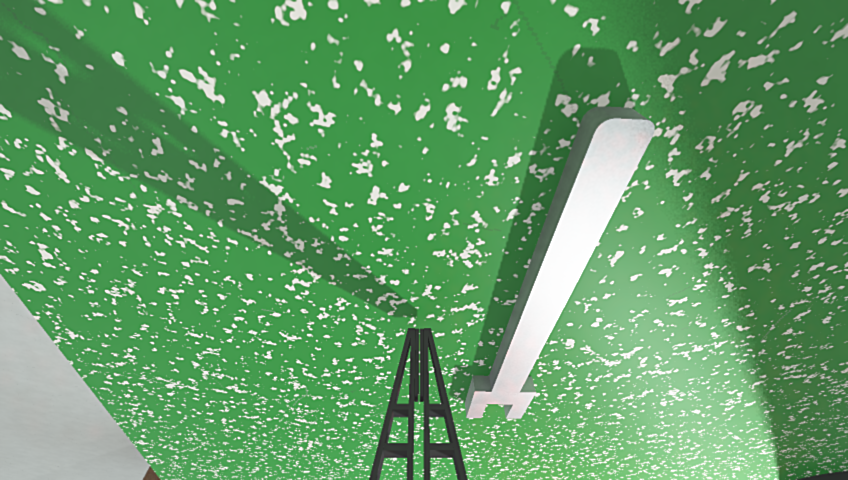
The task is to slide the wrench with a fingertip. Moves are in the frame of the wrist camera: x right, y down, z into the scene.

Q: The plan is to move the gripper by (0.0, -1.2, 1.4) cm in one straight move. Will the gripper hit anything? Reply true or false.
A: true

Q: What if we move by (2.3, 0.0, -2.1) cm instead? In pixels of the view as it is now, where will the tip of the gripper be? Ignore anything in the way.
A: (488, 349)
